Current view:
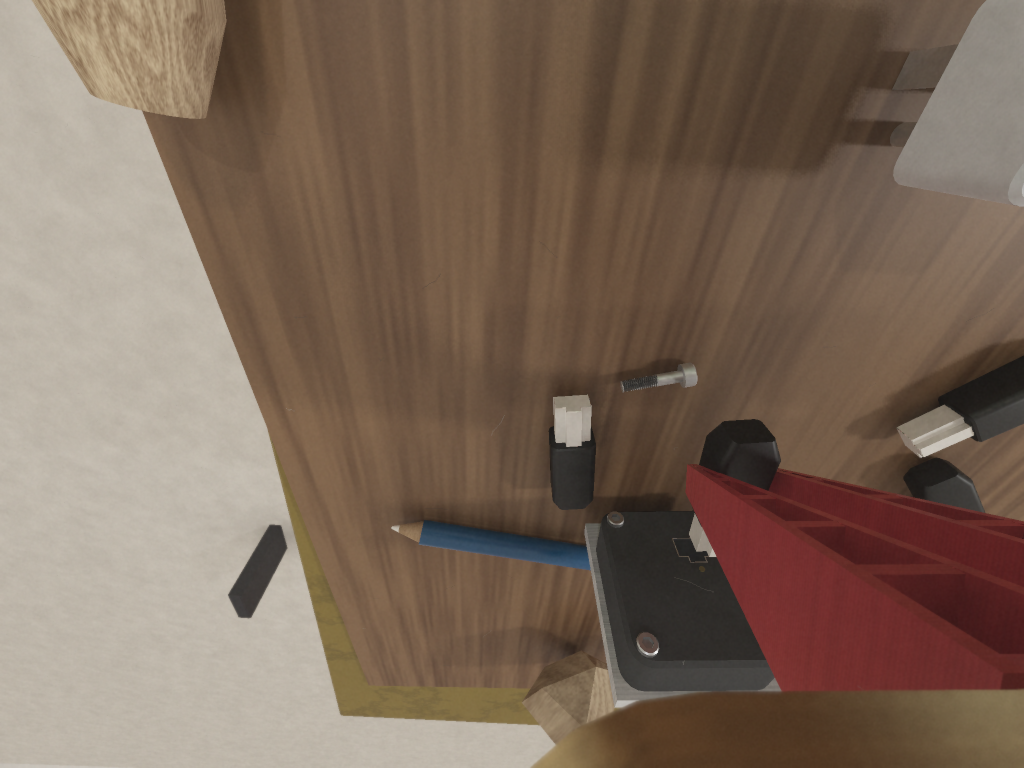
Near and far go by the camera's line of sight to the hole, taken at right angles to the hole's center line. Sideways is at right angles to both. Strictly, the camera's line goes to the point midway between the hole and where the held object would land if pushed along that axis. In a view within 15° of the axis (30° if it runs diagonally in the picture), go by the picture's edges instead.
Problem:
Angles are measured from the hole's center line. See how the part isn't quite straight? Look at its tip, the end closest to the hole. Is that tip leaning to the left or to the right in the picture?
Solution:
Right
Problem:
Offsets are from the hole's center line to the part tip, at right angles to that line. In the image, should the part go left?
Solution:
Yes
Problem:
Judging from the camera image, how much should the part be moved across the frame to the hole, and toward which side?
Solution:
4.1 mm toward the left
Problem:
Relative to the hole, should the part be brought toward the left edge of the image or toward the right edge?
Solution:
It should be brought toward the left edge.
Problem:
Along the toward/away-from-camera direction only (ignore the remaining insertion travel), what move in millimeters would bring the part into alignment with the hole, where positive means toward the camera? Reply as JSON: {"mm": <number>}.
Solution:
{"mm": -5.0}
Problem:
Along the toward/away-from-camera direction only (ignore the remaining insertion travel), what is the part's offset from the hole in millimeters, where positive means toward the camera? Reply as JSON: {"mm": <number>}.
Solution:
{"mm": 5.0}
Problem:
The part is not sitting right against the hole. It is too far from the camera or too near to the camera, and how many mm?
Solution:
Too near to the camera, by 5.0 mm.
